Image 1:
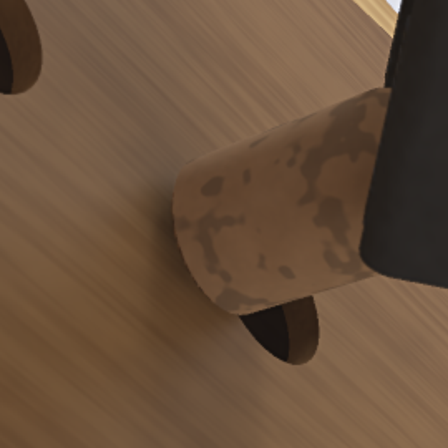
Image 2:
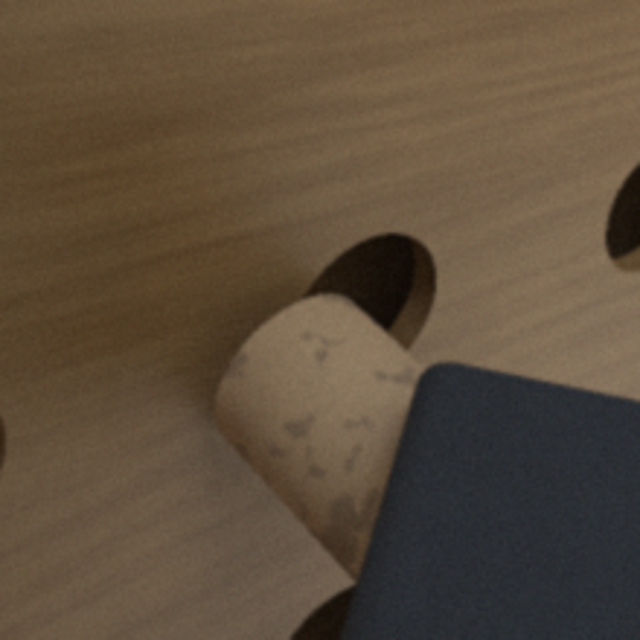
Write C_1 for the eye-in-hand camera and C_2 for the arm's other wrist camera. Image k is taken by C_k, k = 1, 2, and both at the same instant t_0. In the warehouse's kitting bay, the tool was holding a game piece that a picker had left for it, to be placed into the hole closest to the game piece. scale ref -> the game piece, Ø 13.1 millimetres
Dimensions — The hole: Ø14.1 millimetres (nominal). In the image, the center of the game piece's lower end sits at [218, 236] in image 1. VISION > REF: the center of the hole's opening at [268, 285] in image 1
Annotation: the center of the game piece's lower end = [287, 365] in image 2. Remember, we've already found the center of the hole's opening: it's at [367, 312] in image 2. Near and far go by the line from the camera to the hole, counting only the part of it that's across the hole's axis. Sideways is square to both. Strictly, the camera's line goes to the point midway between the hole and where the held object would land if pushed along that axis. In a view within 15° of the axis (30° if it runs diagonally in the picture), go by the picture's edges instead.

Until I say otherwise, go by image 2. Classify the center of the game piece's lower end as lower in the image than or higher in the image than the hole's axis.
lower
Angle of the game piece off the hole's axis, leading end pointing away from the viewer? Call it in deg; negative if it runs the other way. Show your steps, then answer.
If it were straight, the game piece would be seen about 46° from end-on
It's seen about 54° from end-on
Its tail end leans 54 - 46 = 8° away from the viewer, so its leading end points toward the viewer
=> -8
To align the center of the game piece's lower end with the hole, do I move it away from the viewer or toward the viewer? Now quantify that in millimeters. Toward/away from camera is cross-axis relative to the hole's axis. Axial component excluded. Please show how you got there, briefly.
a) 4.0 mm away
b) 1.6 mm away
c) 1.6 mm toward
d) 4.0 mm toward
Image 2: leading end at [287, 365], hole at [367, 312]
Image 1: leading end at [218, 236], hole at [268, 285]
Let g be the gap along the axis, d the offset away from image 2's camera, and s the offset downward in image 2
s ≈ 6.8 mm
In image 2 it looks -2.2 mm out along the axis: 0.73 g + 0.69 d - 0.03 s = -2.2
In image 1 it looks -5.3 mm across the axis (down is positive): 0.98 d - 0.2 s = -5.3
Solving: g = 1.1 mm, d = -4.0 mm
=> a
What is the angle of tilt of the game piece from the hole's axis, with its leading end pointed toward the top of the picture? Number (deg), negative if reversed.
1
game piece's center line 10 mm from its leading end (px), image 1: [324, 200]
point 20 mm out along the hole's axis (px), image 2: [522, 440]
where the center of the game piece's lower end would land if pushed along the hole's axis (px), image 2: [280, 359]
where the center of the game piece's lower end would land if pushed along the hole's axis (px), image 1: [208, 242]
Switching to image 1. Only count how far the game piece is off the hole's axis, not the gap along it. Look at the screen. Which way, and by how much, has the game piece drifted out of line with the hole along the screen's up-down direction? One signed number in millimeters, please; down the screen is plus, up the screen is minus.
-5.4 mm
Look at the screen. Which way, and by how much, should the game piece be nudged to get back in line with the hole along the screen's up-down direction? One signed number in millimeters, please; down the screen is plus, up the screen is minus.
+5.4 mm
